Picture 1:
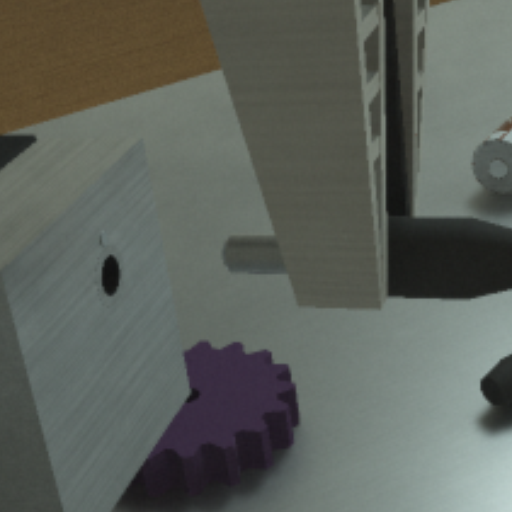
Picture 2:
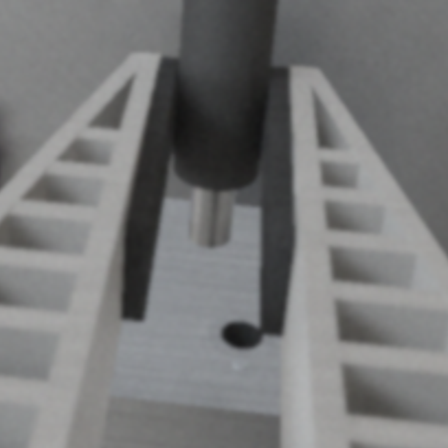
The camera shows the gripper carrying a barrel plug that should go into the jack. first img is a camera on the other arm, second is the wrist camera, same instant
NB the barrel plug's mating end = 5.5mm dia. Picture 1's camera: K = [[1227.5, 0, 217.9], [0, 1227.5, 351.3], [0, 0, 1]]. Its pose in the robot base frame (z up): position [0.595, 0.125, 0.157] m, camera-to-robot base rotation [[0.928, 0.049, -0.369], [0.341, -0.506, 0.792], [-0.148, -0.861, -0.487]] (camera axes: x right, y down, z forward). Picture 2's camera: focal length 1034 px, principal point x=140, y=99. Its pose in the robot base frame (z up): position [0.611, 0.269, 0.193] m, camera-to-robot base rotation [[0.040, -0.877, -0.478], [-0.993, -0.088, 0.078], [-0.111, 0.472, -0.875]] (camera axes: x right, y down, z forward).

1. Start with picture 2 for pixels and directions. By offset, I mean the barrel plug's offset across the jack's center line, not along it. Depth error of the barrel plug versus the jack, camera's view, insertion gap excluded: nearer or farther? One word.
nearer

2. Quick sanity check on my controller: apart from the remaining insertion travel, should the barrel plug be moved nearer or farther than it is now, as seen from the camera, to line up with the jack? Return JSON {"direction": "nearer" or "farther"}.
{"direction": "farther"}

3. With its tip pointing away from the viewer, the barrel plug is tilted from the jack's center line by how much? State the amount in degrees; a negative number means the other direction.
0.0

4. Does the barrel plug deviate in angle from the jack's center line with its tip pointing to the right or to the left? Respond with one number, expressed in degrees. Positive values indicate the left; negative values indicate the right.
0.0
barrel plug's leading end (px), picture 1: x=227, y=253
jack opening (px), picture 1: x=110, y=275
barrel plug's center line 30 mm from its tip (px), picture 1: x=438, y=257
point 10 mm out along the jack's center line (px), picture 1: x=174, y=277
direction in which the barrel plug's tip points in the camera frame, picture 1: [-0.93, -0.05, 0.37]
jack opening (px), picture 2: x=241, y=335
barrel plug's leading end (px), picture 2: x=209, y=240
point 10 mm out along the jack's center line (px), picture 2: x=248, y=276
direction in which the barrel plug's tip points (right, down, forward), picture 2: [-0.04, 0.88, 0.48]
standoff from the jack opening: 16.1 mm
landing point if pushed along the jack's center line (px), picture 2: x=200, y=336
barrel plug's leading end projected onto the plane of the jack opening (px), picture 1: x=124, y=251
